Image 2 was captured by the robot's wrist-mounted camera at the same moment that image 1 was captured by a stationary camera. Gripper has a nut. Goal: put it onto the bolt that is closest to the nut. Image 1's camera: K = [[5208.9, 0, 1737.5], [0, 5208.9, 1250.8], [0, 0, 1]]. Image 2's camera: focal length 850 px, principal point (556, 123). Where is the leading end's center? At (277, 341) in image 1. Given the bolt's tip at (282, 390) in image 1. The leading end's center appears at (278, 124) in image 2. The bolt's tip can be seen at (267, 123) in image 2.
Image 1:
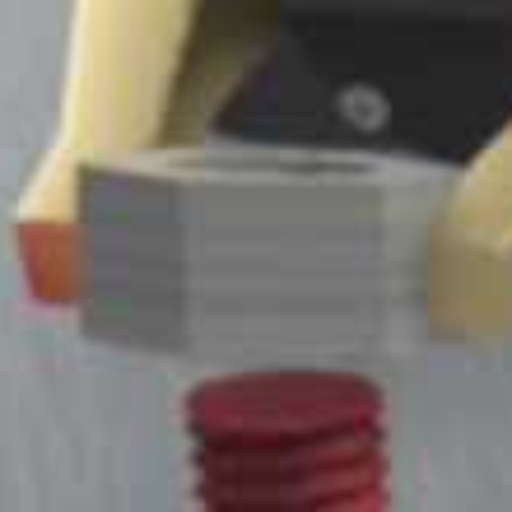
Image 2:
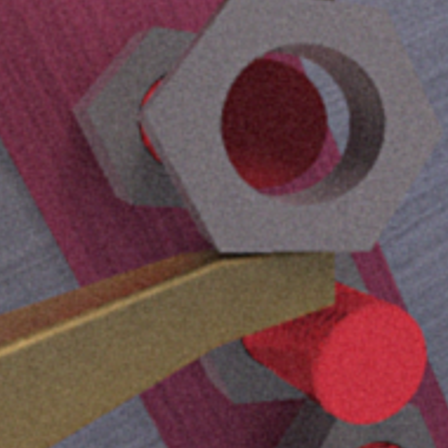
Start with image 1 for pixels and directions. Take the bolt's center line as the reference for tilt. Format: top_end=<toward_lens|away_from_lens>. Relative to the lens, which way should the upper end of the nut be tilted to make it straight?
top_end=toward_lens
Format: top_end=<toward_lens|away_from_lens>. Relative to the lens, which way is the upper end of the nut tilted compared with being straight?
top_end=away_from_lens
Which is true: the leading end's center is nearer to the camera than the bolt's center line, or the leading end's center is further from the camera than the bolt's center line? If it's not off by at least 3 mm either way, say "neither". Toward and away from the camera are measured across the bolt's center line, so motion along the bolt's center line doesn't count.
neither
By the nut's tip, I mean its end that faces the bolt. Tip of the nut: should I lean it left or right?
Right.
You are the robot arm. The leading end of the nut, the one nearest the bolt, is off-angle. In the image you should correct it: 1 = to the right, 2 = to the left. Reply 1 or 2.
1
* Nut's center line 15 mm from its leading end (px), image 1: (272, 186)
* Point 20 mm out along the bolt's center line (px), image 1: (262, 188)
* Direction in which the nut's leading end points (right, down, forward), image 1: [-0.05, 0.96, 0.28]
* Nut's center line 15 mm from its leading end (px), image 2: (303, 124)
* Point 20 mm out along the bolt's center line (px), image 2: (317, 126)
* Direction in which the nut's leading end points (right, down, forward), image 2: [-0.49, 0.00, 0.87]
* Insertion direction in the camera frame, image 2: [-0.60, -0.01, 0.80]
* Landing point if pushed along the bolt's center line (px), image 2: (267, 123)
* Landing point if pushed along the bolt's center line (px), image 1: (282, 390)
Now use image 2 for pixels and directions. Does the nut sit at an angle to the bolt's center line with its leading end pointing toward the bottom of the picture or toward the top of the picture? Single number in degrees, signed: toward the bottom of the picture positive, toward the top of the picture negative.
0
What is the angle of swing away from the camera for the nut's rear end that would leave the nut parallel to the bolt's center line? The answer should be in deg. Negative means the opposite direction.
7
